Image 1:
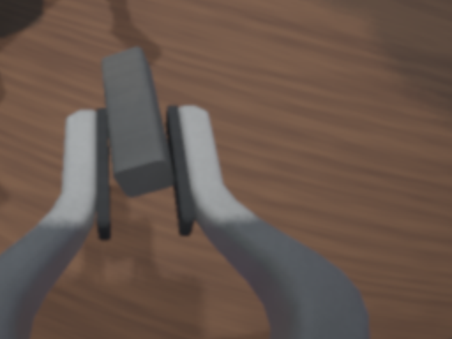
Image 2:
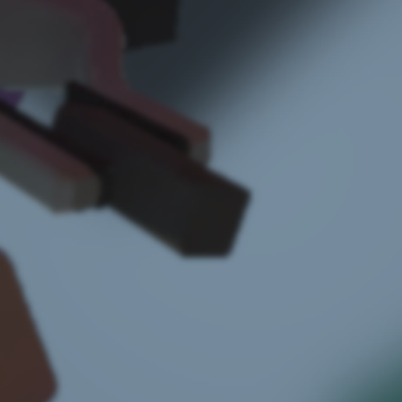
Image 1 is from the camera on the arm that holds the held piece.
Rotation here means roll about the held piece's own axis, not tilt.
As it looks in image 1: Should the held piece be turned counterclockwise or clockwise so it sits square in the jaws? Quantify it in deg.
19° clockwise
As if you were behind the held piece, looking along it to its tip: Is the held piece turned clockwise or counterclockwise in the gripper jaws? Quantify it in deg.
19° counterclockwise
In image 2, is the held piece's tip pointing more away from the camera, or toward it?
Toward
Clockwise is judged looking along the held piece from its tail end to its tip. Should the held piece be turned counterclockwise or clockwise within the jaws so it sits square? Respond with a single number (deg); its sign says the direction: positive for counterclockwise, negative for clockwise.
-19
